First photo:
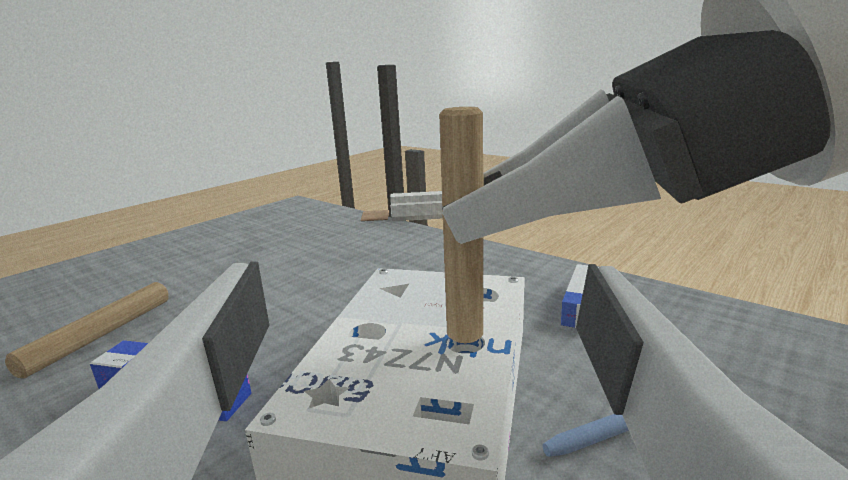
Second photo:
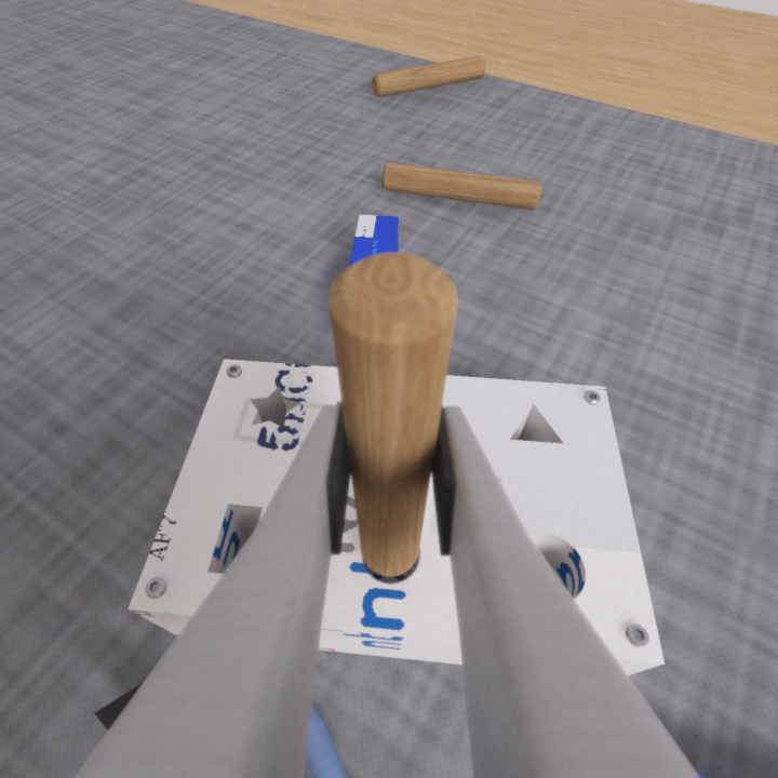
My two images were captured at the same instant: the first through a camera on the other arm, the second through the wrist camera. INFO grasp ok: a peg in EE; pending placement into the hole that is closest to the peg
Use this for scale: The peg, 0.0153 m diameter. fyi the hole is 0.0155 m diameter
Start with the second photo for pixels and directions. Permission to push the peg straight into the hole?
Yes. It's lined up and straight, so guide it straight in.
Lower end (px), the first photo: (465, 335)
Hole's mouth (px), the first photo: (465, 342)
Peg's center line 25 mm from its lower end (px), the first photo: (464, 281)
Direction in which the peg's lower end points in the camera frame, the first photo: [0.05, 0.93, 0.37]
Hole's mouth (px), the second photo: (390, 552)
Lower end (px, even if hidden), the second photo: (390, 548)
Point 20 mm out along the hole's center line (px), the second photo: (390, 525)
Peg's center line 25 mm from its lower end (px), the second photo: (390, 511)
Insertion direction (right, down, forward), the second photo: [0.00, 0.60, 0.80]
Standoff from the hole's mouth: 3.4 mm
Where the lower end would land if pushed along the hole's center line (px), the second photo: (390, 552)
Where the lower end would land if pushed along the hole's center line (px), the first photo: (465, 342)
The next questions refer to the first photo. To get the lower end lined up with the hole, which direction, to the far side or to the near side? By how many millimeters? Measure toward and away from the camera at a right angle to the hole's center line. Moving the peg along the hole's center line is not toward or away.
0.1 mm to the far side
